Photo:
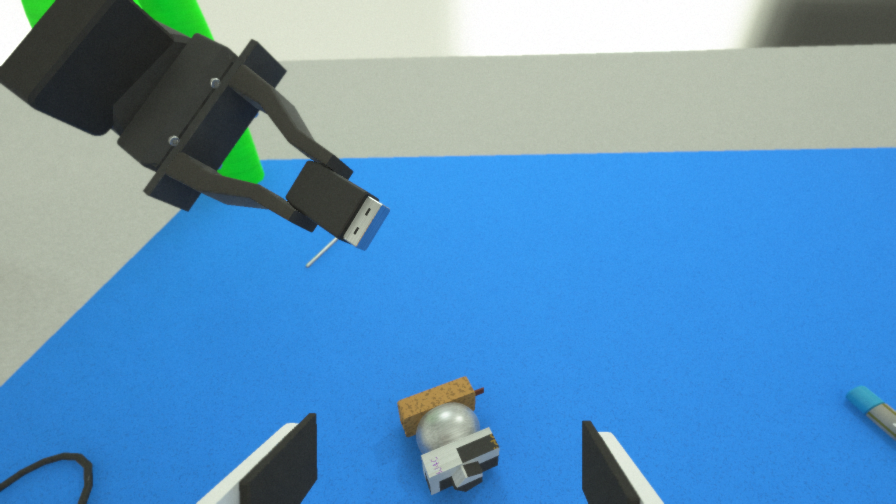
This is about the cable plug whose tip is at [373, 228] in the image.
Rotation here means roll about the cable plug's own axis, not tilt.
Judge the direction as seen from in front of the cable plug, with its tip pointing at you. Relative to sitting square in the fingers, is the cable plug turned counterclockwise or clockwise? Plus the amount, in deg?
4° counterclockwise
